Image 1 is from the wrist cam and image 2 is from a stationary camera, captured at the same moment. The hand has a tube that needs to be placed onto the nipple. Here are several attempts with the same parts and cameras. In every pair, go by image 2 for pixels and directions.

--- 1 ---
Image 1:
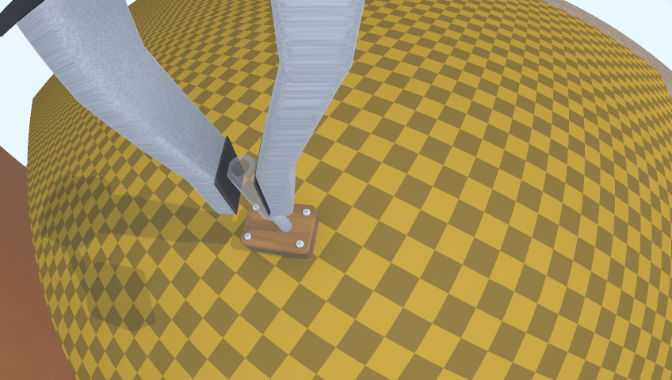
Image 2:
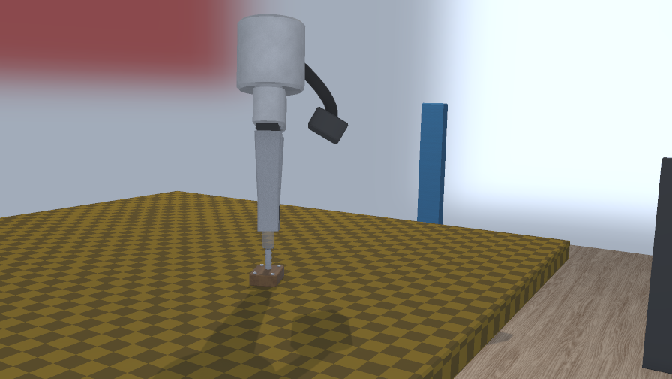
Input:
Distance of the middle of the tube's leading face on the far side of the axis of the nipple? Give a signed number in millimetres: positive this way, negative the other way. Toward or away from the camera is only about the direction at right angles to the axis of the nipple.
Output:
0.0
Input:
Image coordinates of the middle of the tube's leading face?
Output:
(268, 247)

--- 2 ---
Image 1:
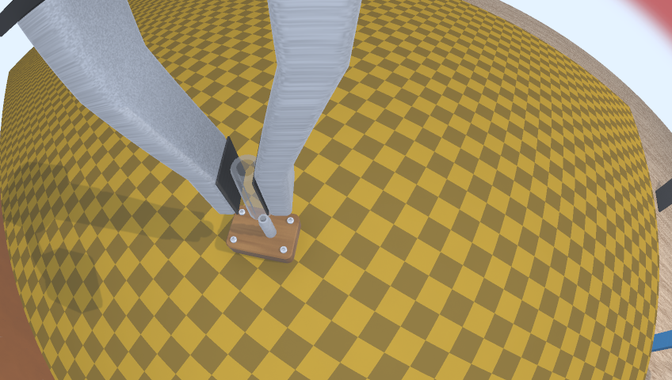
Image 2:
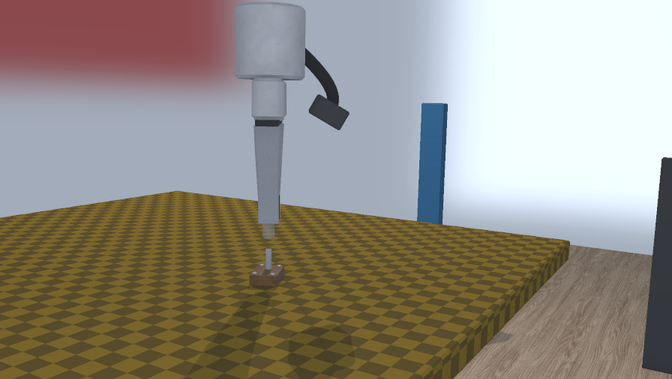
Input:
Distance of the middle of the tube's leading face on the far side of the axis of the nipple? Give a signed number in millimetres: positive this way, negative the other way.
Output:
1.3
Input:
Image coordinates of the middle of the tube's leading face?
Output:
(268, 237)

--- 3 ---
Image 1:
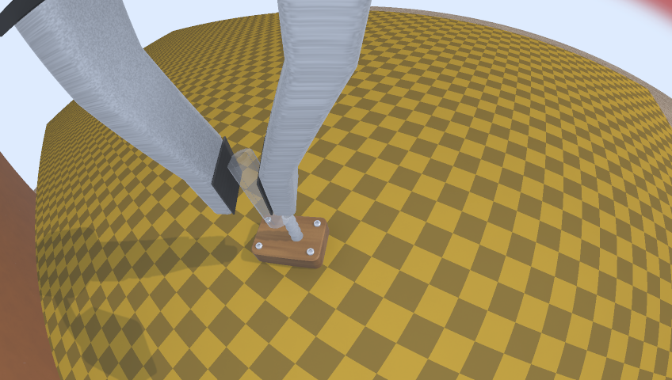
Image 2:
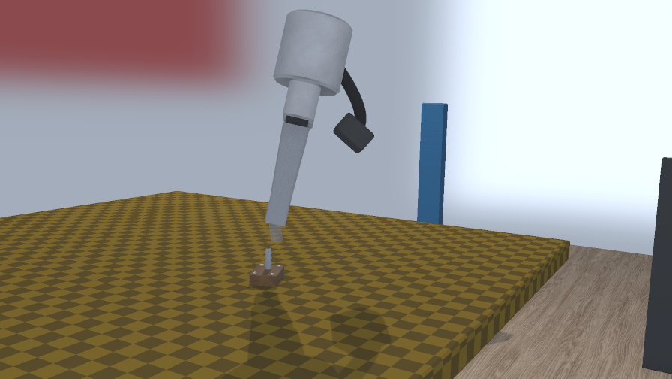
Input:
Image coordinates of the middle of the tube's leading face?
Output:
(276, 240)

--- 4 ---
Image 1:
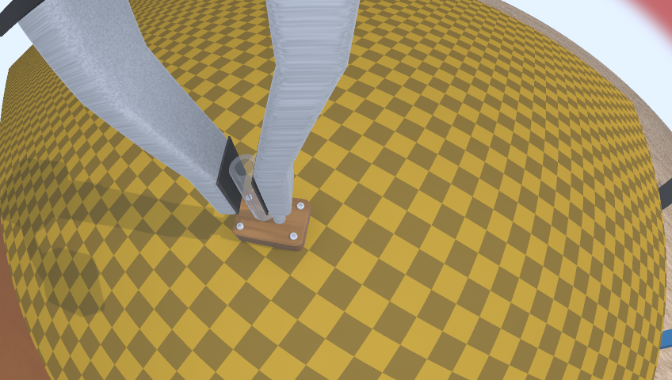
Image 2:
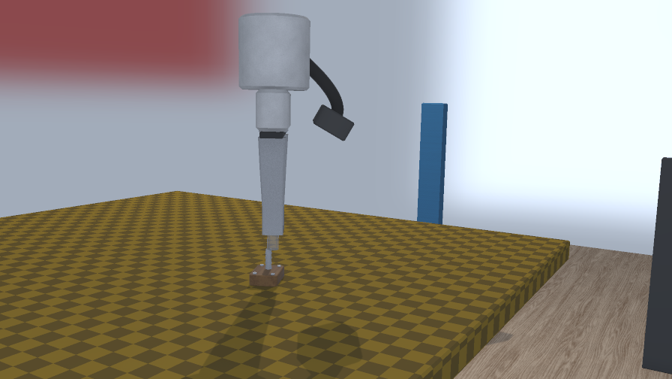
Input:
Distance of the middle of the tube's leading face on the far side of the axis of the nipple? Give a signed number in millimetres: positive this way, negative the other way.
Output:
-4.2
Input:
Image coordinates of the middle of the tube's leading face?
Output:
(272, 249)

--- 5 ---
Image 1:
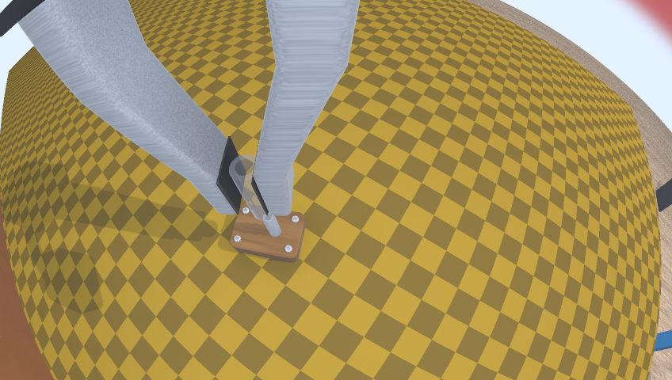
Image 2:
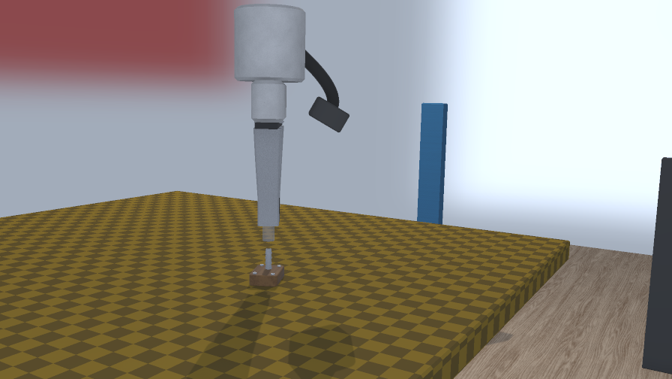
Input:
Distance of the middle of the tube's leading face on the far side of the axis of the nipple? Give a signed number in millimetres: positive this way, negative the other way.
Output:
0.0
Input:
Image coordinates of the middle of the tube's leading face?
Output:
(268, 240)
